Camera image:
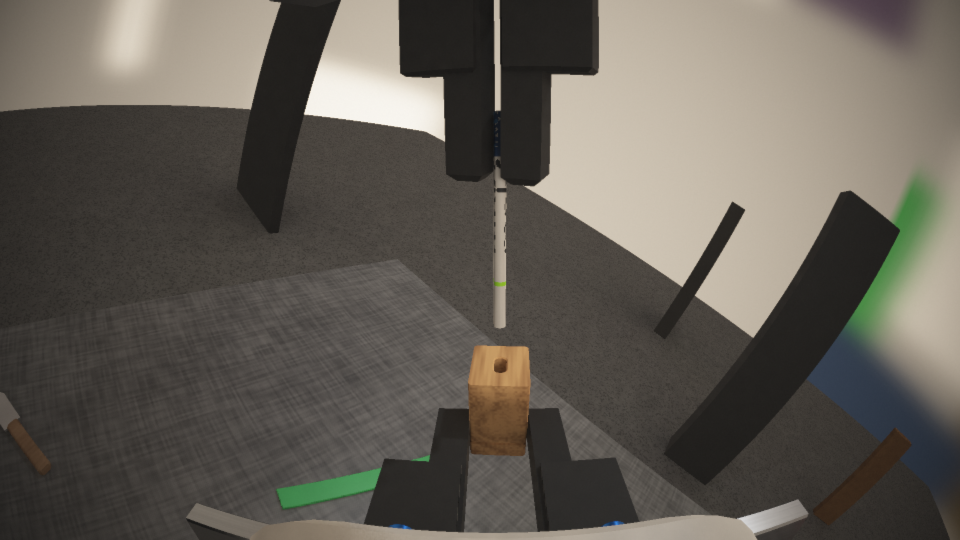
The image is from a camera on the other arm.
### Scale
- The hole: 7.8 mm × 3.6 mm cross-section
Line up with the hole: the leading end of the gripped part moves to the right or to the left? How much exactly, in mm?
0 mm
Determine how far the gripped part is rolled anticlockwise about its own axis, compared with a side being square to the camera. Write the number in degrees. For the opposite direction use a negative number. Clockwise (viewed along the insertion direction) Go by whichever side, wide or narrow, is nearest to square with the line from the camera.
2.8
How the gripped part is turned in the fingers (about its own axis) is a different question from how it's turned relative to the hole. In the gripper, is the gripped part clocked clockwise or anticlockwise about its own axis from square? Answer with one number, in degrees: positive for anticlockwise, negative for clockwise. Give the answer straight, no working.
21.9
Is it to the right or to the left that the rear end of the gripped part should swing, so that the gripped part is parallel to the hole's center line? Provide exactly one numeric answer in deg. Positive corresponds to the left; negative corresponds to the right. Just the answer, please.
-0.1
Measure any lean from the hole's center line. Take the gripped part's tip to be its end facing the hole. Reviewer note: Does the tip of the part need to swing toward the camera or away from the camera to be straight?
The tip needs to swing 7.7° away from the camera.
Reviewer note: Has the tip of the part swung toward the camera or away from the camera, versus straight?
The tip has swung 7.7° toward the camera.
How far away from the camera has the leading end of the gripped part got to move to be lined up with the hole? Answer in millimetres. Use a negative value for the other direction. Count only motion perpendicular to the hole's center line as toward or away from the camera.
5
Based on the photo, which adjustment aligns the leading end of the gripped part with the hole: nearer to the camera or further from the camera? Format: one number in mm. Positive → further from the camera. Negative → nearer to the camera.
5
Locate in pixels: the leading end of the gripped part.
[499, 323]
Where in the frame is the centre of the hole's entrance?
[500, 364]
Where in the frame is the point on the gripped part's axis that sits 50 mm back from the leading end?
[499, 125]
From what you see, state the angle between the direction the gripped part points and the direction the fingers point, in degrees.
12.3°
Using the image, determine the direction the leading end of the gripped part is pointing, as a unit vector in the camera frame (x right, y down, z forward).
[0.01, 0.98, 0.21]
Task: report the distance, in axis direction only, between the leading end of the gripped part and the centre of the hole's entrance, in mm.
16 mm
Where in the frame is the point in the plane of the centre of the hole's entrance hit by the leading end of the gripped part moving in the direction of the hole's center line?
[498, 373]
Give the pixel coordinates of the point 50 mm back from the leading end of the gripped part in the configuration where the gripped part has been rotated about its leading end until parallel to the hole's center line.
[499, 123]
